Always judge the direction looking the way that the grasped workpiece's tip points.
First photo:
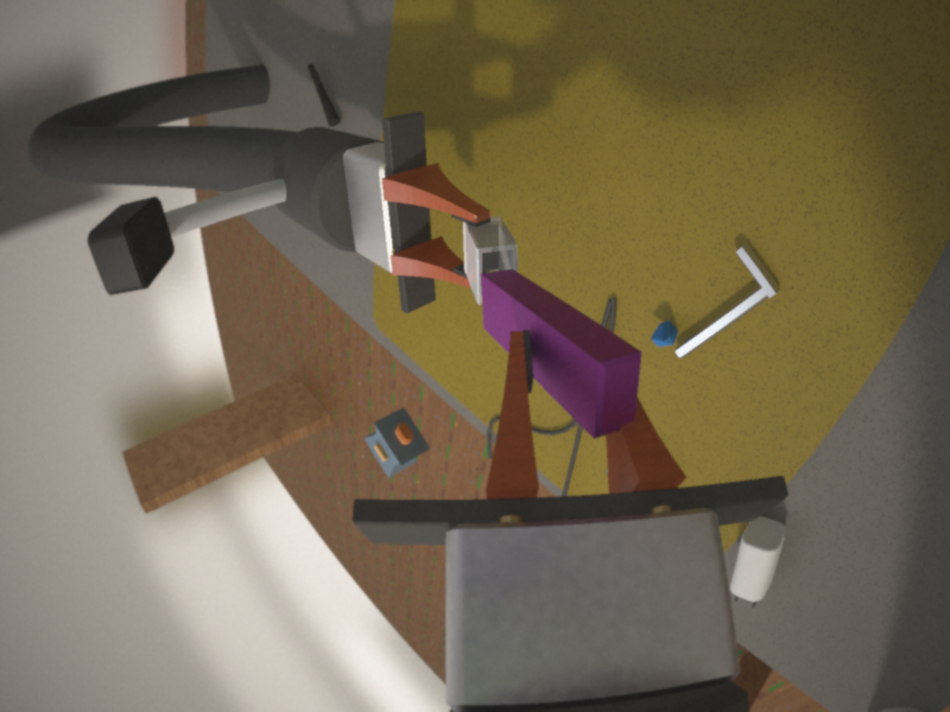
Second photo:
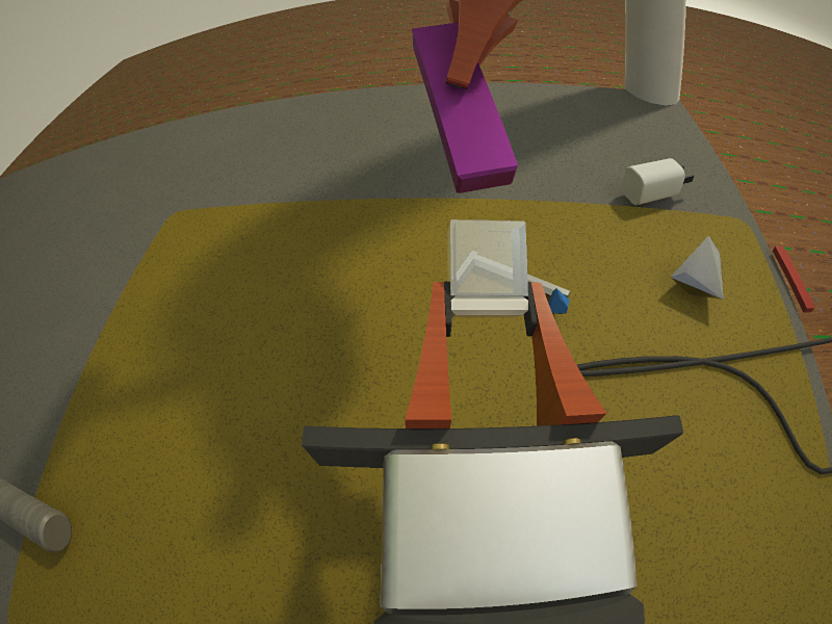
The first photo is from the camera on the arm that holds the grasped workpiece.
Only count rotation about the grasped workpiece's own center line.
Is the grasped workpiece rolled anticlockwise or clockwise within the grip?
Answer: Anticlockwise

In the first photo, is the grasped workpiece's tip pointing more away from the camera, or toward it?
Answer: Away
